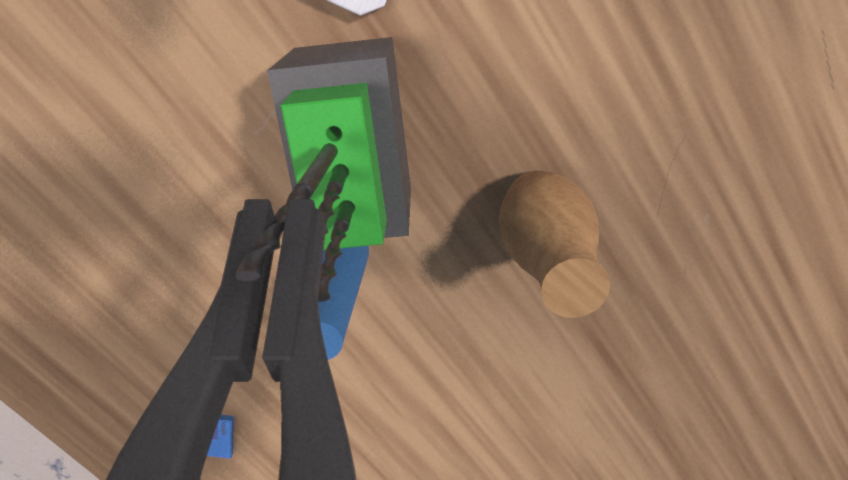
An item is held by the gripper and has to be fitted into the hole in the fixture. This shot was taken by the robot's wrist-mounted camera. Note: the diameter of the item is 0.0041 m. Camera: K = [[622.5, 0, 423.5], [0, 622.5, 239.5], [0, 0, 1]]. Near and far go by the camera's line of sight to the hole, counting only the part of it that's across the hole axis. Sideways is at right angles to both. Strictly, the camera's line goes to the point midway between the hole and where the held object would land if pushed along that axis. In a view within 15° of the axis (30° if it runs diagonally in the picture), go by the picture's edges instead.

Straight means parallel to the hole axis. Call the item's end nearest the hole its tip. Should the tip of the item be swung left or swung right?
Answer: It should be swung left.

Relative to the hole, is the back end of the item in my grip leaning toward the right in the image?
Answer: No
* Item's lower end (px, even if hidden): (330, 150)

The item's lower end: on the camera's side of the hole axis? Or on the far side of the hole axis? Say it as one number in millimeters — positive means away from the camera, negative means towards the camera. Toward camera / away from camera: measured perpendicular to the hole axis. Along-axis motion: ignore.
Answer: 1

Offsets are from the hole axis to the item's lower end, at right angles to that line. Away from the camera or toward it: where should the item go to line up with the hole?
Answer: Toward it
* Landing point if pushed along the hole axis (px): (335, 138)
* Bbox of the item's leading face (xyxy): [323, 144, 336, 156]
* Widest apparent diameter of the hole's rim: 16 px
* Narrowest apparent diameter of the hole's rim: 15 px
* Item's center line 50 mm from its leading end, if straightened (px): (293, 232)
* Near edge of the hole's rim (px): (337, 127)
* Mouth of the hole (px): (334, 134)
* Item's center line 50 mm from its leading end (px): (276, 231)
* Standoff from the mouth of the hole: 11 mm
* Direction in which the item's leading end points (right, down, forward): [0.06, -0.43, 0.90]
